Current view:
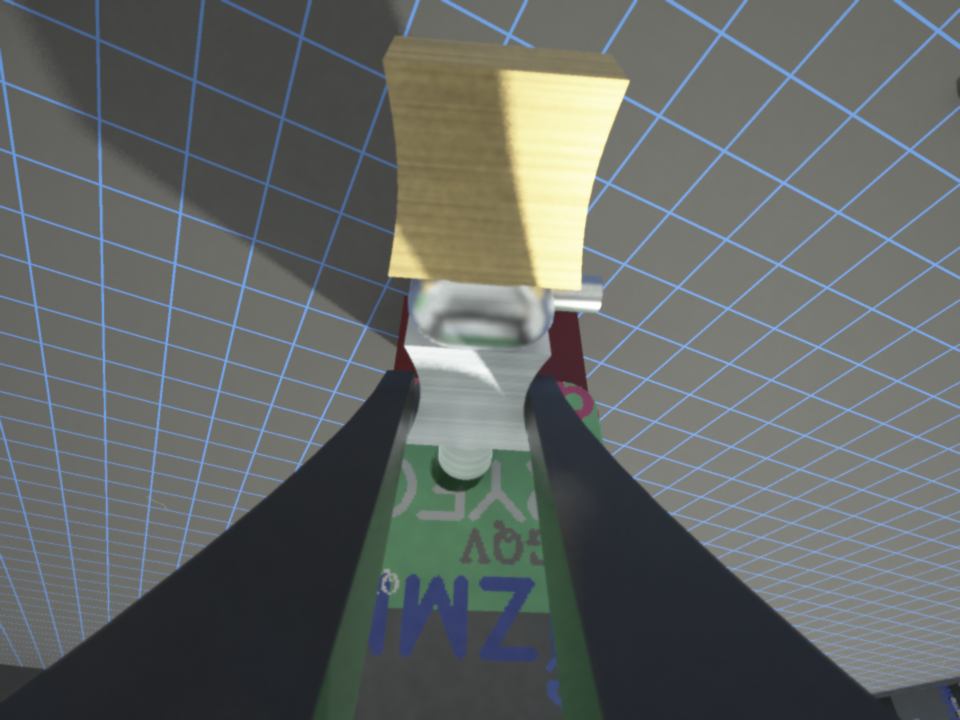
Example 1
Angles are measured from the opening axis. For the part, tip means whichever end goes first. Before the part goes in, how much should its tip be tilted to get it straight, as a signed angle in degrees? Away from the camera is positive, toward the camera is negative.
+8°
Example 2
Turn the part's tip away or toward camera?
away
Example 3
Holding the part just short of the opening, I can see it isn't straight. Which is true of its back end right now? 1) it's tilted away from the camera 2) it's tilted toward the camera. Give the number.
1
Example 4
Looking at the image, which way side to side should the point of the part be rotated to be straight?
Right
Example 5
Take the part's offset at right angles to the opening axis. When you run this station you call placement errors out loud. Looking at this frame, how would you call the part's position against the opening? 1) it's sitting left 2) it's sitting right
2
